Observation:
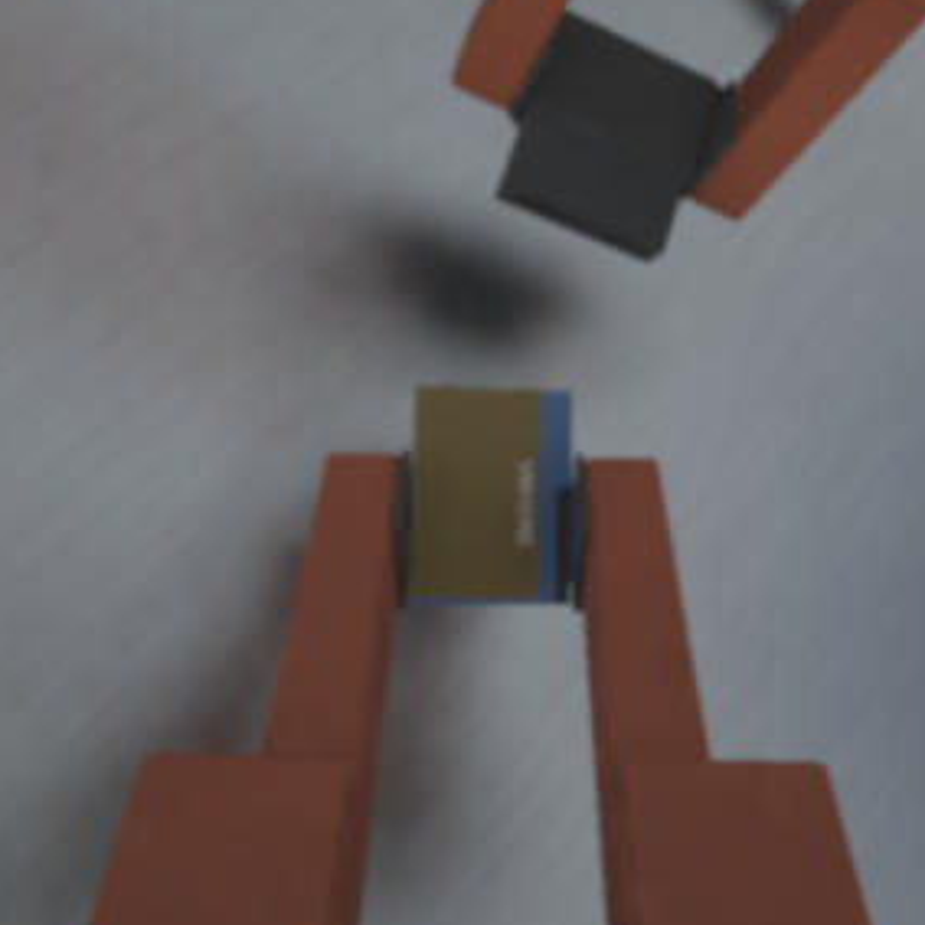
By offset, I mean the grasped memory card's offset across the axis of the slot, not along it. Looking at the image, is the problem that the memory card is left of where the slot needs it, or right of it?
It's left of it.

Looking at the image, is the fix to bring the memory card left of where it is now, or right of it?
The fix is to bring it right.

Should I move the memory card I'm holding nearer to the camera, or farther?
I should move it farther.

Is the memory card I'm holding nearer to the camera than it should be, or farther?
It's nearer than it should be.

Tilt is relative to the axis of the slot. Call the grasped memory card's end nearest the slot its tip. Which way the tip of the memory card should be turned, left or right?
It should be turned to the right.

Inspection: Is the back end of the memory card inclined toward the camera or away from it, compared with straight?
The back end is inclined 5° away from the camera.

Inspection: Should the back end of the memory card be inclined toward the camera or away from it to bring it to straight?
The back end should be inclined 5° toward the camera.

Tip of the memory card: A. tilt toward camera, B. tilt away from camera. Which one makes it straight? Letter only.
B
